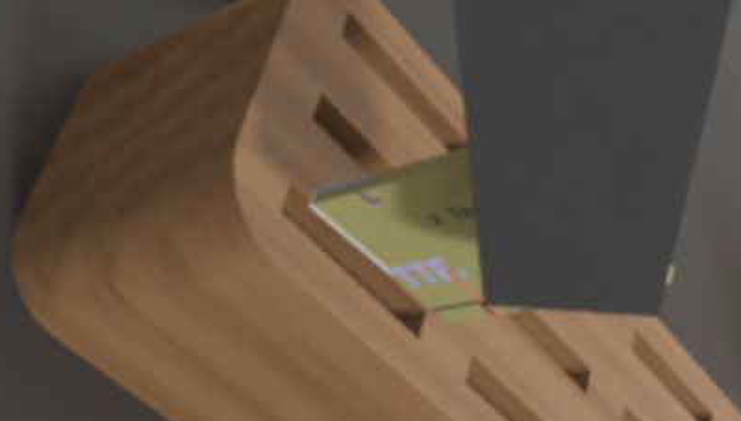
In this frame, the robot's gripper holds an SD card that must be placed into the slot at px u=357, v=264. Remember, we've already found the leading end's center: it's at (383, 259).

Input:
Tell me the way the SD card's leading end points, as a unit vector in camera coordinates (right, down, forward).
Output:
[-0.77, 0.14, 0.62]
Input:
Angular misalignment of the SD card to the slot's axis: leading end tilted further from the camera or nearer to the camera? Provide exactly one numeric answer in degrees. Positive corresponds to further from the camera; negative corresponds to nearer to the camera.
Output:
8
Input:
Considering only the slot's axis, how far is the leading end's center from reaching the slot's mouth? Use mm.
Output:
8 mm
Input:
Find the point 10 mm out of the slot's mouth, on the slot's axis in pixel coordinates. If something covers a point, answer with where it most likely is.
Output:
(423, 244)
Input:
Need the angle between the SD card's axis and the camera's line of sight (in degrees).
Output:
46
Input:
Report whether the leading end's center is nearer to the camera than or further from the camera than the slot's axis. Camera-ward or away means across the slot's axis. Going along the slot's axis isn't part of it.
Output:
nearer
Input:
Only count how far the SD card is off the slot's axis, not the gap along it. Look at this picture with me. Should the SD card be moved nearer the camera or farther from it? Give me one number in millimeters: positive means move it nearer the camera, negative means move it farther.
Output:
-5 mm
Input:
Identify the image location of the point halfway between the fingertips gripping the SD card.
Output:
(574, 251)
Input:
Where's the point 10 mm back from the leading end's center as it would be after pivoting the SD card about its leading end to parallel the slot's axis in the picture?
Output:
(453, 238)
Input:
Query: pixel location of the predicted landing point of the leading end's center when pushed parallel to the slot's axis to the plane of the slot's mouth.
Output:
(330, 275)
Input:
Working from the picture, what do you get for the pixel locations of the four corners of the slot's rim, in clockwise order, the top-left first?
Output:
(290, 182), (426, 311), (419, 340), (280, 211)
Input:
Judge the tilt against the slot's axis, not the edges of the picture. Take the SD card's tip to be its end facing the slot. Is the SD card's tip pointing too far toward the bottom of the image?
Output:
No
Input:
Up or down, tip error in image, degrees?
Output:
Up 3°
